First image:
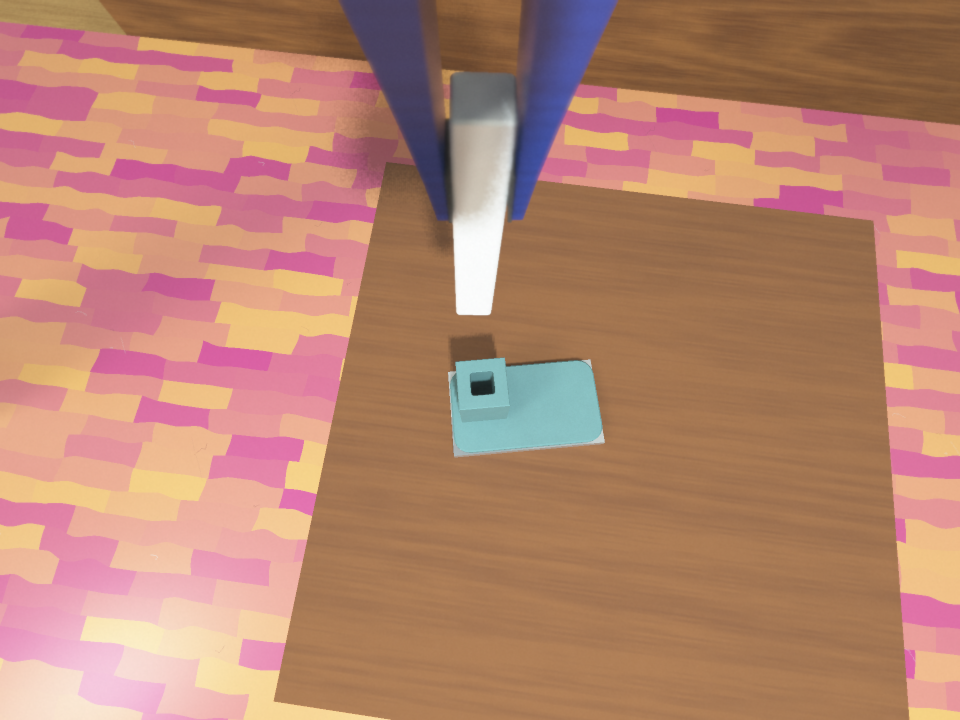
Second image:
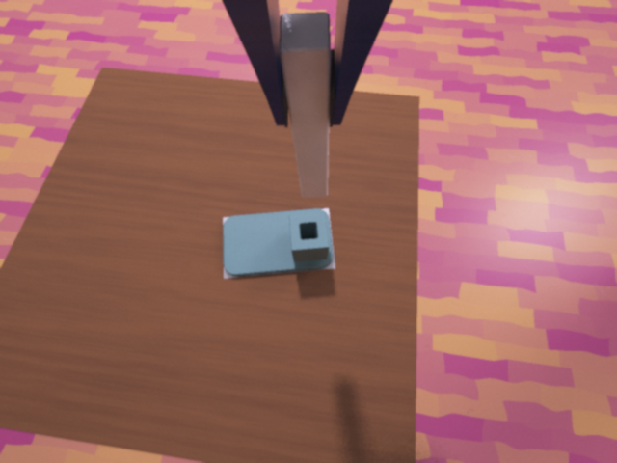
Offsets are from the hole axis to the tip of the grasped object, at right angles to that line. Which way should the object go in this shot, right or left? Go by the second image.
It should go left.

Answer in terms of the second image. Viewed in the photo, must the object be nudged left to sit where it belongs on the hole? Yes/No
Yes

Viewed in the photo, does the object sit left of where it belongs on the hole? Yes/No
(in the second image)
No

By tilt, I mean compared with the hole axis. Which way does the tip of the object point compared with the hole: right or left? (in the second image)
Right

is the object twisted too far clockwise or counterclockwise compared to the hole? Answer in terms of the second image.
clockwise

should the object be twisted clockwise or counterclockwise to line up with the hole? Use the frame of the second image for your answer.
counterclockwise

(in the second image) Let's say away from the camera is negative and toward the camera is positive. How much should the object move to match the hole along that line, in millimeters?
-6.4 mm

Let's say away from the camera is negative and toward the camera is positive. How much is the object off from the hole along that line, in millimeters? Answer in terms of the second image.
+6.4 mm

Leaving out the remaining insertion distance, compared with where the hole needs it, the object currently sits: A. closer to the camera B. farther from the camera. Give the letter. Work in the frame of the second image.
A
